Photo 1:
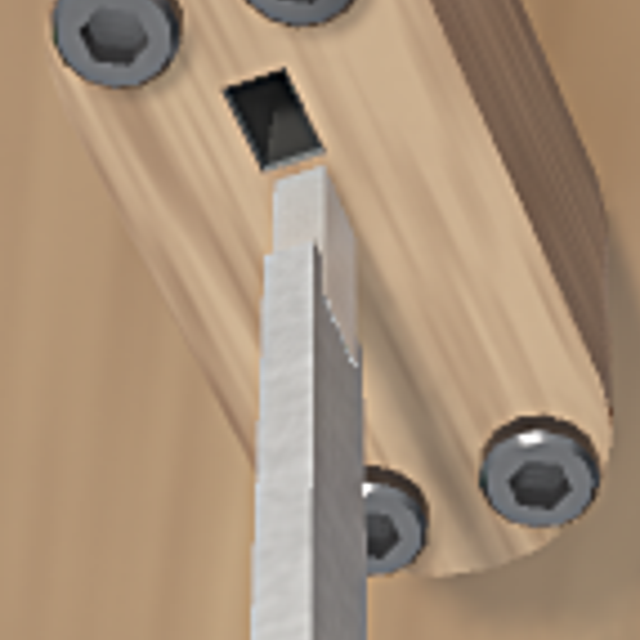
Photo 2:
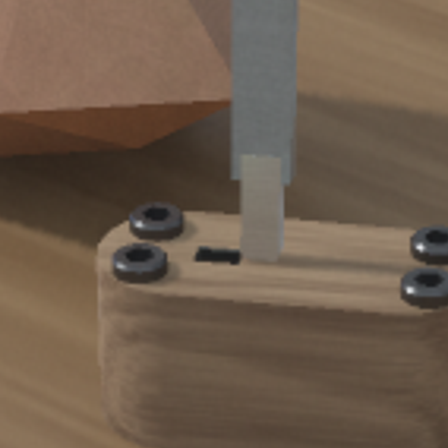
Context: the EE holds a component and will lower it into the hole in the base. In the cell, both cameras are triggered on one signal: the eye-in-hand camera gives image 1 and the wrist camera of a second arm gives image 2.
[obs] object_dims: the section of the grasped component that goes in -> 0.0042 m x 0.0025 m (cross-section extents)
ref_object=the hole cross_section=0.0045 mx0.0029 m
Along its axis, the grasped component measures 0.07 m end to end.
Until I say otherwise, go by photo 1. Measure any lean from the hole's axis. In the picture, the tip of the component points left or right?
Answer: left
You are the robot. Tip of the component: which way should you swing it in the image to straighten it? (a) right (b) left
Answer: a
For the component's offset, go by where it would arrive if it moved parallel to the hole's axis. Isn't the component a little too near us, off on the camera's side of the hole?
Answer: No
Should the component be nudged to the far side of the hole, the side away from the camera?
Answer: No
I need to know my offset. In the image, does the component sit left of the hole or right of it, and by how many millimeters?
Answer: Right of it, 2.5 mm
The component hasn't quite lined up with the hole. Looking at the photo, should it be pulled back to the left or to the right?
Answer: It should be pulled back to the left.
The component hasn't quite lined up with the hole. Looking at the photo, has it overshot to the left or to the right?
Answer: It has overshot to the right.
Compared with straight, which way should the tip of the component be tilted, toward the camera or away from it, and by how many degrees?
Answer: Toward the camera, 2°
